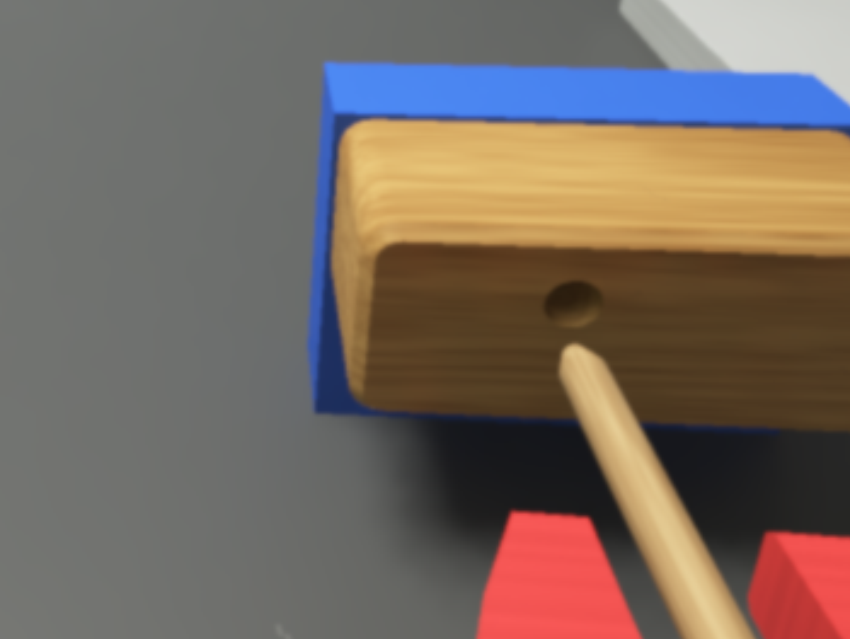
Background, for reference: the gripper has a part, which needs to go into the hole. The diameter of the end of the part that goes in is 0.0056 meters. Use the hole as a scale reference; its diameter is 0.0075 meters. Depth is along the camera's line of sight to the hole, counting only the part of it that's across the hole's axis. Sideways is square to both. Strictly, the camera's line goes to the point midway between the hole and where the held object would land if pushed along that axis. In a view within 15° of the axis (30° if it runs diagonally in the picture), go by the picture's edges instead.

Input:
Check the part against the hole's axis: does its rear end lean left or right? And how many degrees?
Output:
Right, 2 degrees
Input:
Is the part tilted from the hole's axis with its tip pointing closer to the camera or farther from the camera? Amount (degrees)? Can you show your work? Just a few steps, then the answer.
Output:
Tip at (574, 354)
30 mm back along its center line: (681, 567)
If it were straight, that would be at (678, 586)
The difference has a component of 16.9 px closer to the camera
At about 7.51 px/mm, that's 16.9 / 7.51 = 2.3 mm
Its rear end leans asin(2.3 / 30) = 4° that way, so its tip points farther from the camera
Final answer: Farther, 4 degrees
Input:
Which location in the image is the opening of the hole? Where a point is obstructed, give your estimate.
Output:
(573, 304)
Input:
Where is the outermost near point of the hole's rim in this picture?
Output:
(563, 282)
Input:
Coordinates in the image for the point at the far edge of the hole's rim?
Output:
(583, 324)
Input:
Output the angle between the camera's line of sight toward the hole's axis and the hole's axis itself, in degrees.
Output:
43 degrees
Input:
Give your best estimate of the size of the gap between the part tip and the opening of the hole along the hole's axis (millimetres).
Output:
7.5 mm
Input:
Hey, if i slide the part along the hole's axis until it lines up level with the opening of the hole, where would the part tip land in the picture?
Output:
(555, 312)
